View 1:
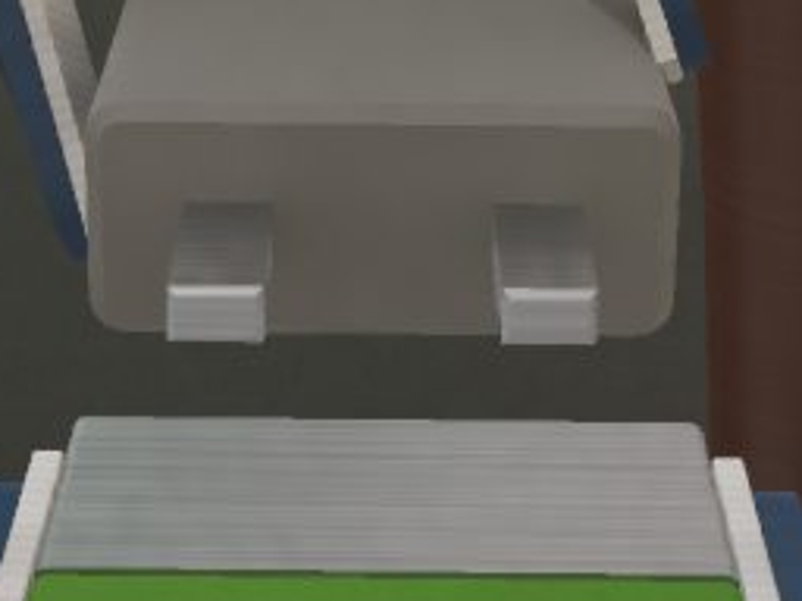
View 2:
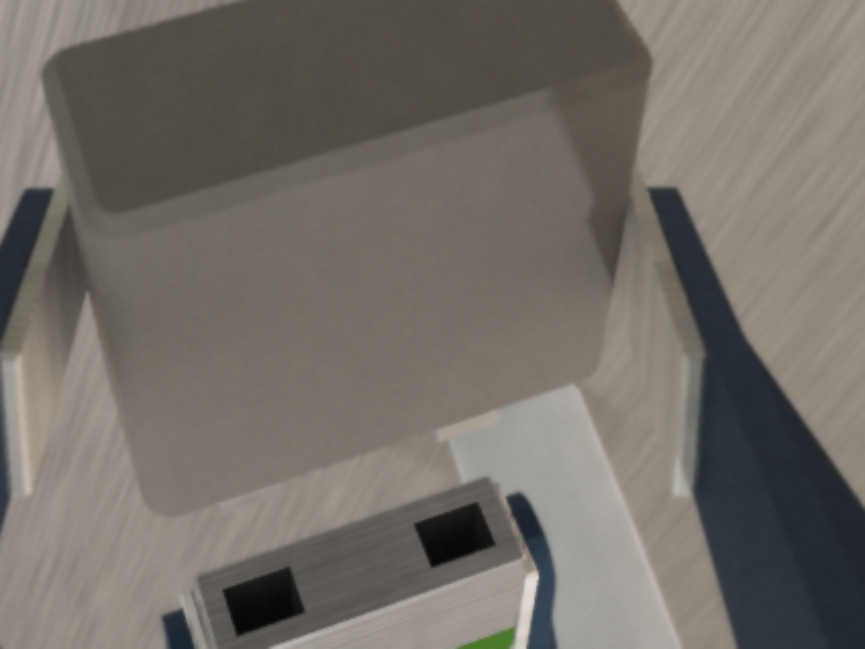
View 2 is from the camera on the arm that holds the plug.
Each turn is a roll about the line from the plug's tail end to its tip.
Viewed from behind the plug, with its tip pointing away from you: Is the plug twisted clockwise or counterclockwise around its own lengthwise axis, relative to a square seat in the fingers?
counterclockwise

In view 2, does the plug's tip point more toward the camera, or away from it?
away
